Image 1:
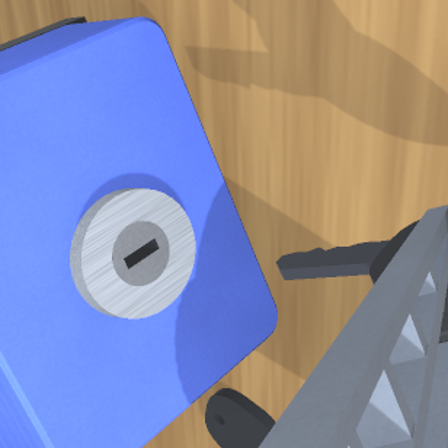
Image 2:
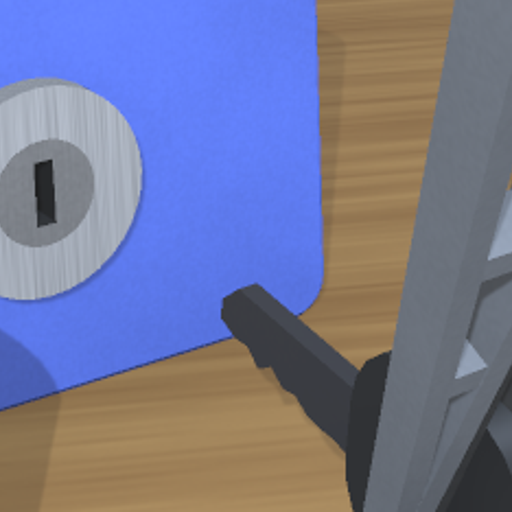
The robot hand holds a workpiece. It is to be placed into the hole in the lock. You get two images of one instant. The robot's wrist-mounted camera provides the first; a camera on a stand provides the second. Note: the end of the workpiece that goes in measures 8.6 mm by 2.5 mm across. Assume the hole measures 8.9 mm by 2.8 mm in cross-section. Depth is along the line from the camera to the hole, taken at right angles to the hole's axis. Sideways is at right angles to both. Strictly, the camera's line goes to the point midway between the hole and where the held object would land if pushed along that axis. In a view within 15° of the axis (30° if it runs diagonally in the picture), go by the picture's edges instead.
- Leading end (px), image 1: (281, 264)
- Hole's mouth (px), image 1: (141, 253)
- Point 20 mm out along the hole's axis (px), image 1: (201, 258)
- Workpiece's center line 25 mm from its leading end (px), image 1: (388, 255)
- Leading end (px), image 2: (230, 305)
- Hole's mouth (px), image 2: (44, 193)
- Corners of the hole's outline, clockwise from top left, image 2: (33, 163), (52, 158), (56, 222), (37, 227)
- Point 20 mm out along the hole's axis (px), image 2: (119, 241)
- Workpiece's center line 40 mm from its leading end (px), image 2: (454, 503)
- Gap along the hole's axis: 0.0447 m
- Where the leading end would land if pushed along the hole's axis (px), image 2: (49, 188)
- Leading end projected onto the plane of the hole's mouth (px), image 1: (138, 252)

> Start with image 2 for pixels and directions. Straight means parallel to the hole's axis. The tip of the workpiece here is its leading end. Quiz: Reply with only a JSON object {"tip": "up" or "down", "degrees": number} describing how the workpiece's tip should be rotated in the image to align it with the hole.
{"tip": "down", "degrees": 6}

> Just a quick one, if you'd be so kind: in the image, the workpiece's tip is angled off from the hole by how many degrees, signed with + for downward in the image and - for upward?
-6°

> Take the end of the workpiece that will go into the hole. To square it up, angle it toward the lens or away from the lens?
Away from the lens

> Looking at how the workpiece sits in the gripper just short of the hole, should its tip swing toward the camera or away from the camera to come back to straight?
Its tip should swing 8° away from the camera.

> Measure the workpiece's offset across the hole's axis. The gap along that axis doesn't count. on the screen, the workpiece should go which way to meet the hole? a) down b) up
a

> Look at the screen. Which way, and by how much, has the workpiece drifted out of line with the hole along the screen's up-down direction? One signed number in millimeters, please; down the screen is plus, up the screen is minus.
-0.8 mm
